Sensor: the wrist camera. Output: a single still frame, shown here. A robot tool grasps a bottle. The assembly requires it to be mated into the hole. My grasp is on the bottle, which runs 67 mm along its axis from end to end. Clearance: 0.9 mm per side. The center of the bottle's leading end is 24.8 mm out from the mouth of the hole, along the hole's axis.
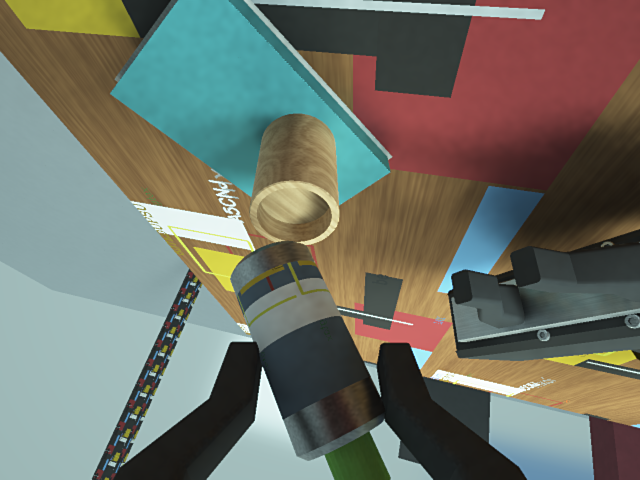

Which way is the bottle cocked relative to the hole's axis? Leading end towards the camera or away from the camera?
Towards
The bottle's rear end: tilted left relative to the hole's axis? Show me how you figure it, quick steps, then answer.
Leading end at (268, 260)
50 mm back along its center line: (337, 420)
If it were straight, that would be at (248, 431)
The difference has a component of 90.8 px right
At about 4.07 px/mm, that's 90.8 / 4.07 = 22.3 mm
Its rear end leans asin(22.3 / 50) = 26° that way, so its leading end points left
Answer: No
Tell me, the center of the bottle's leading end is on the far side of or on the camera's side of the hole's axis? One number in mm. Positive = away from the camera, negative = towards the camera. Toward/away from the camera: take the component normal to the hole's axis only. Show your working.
Leading end at (268, 260), hole at (294, 216)
Gap along the axis ≈ 24.8 mm
Pushed straight in, it lands at (274, 206)
Its miss has a component of 8.0 px towards the camera
Scale that way ≈ 1.99 px/mm
Offset = 8.0 / 1.99 = 4.0 mm
Answer: -4.0
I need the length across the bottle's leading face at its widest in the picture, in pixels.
70
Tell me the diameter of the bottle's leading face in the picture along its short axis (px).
28
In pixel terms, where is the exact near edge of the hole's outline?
(297, 188)
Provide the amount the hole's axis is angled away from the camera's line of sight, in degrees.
44
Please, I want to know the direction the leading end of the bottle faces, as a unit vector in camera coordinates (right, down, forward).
[-0.42, -0.82, 0.39]
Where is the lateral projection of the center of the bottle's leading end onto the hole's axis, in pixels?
(291, 270)
